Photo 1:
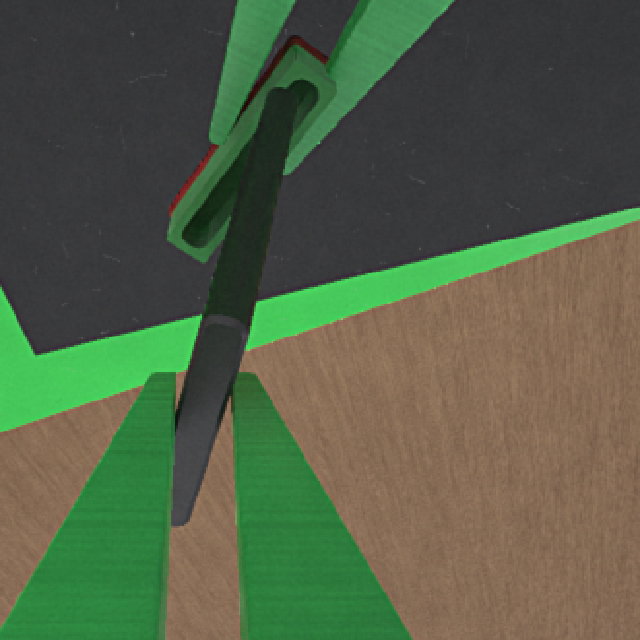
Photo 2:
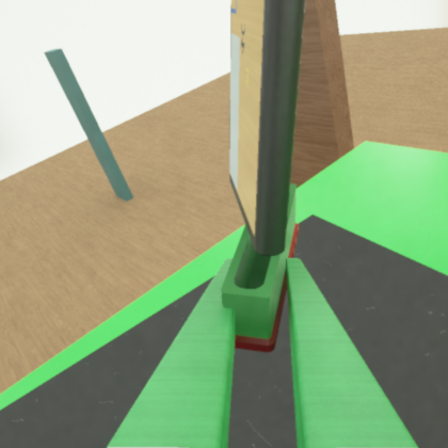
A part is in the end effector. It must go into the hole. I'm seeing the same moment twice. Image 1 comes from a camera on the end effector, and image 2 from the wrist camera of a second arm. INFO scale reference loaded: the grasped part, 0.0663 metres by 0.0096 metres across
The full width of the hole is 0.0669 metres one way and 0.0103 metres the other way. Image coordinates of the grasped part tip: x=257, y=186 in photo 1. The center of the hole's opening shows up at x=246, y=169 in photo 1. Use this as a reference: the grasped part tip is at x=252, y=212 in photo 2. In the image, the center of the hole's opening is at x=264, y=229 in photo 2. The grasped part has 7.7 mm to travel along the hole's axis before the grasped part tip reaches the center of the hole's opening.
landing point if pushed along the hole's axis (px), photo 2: x=253, y=228

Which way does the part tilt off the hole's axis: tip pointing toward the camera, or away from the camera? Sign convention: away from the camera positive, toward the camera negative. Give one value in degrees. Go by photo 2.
-8

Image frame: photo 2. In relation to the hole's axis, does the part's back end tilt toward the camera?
no
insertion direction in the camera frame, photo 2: [0.02, 0.78, 0.63]
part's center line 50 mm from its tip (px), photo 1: x=234, y=276
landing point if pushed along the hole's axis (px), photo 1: x=257, y=176

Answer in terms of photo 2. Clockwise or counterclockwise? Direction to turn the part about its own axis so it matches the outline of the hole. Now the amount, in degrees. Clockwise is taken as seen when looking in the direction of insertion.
clockwise, 22°

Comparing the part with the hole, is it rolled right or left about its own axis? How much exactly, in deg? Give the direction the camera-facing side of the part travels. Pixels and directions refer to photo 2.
right, 22°

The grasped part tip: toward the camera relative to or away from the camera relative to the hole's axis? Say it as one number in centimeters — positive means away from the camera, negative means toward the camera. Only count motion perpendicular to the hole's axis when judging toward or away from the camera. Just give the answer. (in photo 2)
0.07
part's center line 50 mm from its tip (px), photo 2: x=258, y=66
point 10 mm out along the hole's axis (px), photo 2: x=264, y=207
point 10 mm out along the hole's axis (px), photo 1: x=245, y=181

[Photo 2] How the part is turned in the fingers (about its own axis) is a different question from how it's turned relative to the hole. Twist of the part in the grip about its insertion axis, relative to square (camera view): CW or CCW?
CW

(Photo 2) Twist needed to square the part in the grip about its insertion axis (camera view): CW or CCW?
CCW

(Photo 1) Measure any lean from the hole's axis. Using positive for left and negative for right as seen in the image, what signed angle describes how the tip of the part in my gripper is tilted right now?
-6°

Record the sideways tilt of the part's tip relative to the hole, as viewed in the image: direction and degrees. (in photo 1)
Right, 6°

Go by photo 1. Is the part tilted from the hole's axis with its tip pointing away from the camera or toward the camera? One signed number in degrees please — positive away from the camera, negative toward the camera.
-6

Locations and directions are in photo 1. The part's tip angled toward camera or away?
toward
